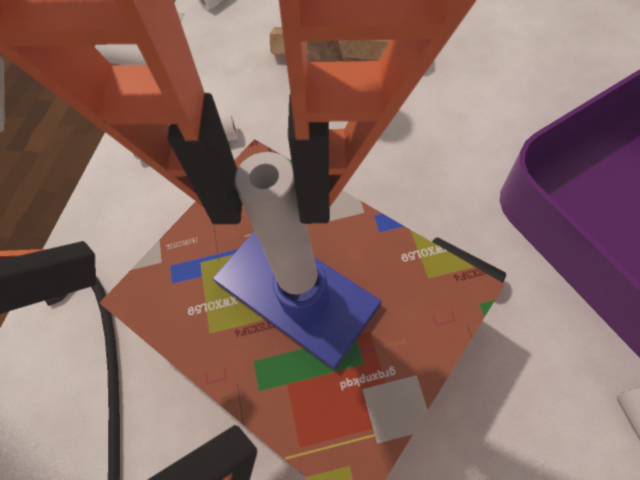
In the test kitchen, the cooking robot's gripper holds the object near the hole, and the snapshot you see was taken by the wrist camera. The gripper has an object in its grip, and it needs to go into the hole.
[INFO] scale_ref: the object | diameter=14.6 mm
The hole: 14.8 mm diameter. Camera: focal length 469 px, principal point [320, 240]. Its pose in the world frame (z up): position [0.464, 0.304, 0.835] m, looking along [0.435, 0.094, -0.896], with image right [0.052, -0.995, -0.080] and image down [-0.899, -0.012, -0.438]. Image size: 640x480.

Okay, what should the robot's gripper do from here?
It's lined up and straight, so guide it straight in.
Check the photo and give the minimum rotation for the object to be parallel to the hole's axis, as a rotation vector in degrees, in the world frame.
[0, 0, 0]
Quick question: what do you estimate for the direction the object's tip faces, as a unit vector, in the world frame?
[0.00, 0.00, -1.00]
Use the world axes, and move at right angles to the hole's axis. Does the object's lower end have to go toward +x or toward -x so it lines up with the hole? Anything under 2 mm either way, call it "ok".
ok
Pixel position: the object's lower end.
[297, 274]
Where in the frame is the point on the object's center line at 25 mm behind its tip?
[287, 244]
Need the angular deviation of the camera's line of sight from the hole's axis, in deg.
22
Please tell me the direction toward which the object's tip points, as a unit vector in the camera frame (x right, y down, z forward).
[0.08, 0.44, 0.90]
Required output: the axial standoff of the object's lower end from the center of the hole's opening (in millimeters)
6.6
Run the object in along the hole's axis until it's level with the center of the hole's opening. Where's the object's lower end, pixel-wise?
[299, 281]
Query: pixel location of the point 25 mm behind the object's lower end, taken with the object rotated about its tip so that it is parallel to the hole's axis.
[287, 244]
